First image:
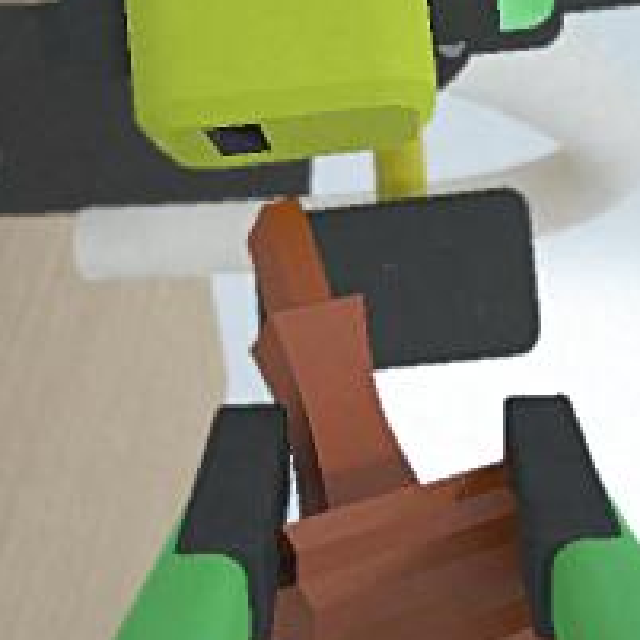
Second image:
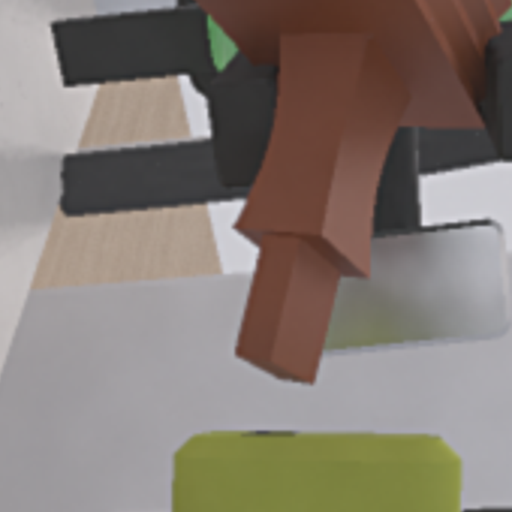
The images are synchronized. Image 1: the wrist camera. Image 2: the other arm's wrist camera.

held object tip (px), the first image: [271, 218]
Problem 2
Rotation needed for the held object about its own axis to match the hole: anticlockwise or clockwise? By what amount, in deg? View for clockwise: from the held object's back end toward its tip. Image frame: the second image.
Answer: anticlockwise, 20 deg
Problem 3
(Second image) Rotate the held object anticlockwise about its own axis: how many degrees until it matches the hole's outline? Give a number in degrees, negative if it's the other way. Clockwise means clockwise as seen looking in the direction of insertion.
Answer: +20
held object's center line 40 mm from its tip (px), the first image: [377, 564]
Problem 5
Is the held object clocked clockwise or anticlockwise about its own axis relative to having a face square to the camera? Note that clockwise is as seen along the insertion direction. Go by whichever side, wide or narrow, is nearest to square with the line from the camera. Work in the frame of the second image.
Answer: clockwise
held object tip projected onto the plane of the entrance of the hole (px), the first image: [265, 159]
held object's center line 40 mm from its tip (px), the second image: [360, 18]
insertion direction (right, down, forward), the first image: [-0.11, -0.99, 0.12]
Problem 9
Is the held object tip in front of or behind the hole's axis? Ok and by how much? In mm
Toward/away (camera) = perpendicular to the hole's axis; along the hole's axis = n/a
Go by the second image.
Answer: in front, 10 mm
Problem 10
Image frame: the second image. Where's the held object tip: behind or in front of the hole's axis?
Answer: in front
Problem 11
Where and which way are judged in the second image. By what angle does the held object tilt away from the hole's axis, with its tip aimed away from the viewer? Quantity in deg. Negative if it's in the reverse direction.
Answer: -7
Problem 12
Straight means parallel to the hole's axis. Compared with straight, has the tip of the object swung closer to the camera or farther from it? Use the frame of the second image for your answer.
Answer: closer
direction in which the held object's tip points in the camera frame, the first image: [-0.31, -0.91, 0.27]
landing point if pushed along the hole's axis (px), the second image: [274, 437]
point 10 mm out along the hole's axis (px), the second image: [273, 346]
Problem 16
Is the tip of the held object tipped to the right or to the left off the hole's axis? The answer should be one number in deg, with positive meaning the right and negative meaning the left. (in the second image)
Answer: -13
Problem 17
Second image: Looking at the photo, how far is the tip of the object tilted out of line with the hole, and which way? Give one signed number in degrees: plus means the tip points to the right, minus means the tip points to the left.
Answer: -13°
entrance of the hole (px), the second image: [272, 433]
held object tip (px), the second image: [275, 371]
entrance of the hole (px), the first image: [239, 140]
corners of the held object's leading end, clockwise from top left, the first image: [262, 203], [298, 197], [279, 232], [246, 238]
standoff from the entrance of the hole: 7 mm
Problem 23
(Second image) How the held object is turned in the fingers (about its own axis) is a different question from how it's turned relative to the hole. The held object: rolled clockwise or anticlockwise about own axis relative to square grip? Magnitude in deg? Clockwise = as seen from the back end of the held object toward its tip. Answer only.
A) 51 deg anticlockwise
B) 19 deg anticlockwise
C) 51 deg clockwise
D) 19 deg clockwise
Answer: D
